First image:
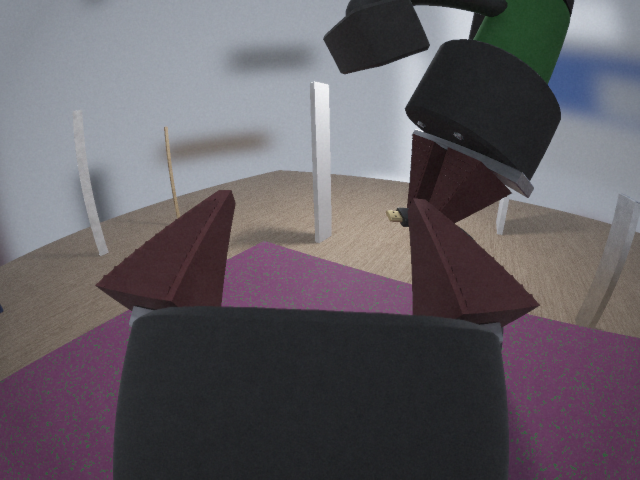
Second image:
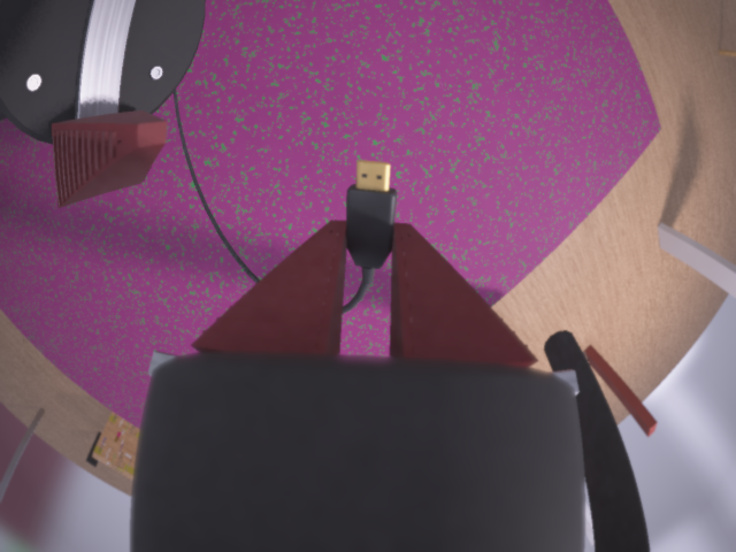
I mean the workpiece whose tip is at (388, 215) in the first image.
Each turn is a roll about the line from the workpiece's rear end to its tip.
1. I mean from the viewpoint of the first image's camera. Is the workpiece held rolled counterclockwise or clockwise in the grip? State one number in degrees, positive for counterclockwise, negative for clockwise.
-10.3
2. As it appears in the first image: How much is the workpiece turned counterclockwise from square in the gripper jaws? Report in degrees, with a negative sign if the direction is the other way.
-10.3
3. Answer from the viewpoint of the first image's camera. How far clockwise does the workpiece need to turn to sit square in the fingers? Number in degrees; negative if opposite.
-10.3
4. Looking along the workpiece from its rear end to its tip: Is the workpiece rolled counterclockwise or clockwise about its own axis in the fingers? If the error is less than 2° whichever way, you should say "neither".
Counterclockwise
